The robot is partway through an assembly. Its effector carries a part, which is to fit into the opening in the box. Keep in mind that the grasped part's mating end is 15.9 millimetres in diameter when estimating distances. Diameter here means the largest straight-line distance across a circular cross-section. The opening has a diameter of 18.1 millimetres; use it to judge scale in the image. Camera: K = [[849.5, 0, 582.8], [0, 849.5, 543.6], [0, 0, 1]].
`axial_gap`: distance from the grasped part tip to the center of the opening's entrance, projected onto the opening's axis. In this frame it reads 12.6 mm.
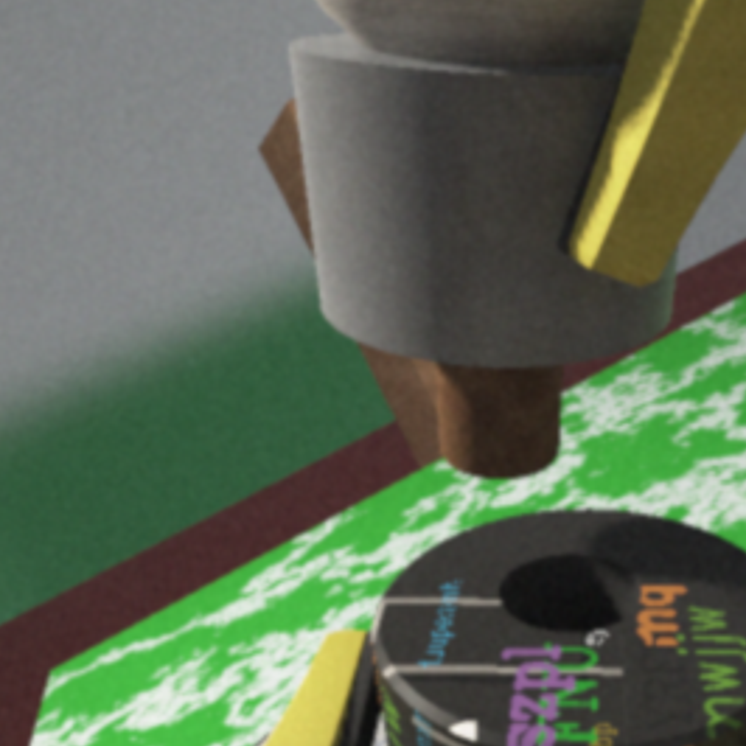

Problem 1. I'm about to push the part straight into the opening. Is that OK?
No. Swing the part's rear end 2° to the left and 5° further from the camera, pivoting on its tip. Shift the part 8.7 mm to the right and 15.2 mm nearer to the camera. Then guide it straight in.
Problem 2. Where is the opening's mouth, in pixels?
[570, 590]
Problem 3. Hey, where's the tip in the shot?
[500, 451]
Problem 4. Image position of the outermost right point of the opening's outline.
[641, 588]
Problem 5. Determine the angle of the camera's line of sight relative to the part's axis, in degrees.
62°
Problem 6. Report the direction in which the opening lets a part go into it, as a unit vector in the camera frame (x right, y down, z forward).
[-0.01, 0.87, 0.50]
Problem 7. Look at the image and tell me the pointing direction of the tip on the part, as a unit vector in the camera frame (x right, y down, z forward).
[-0.05, 0.82, 0.56]
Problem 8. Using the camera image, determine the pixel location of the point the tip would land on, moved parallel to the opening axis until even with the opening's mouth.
[504, 533]
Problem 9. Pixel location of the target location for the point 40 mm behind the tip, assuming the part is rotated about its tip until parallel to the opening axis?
[485, 117]
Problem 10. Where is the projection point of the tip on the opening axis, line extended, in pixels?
[570, 501]
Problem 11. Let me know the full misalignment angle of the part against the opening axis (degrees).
5°
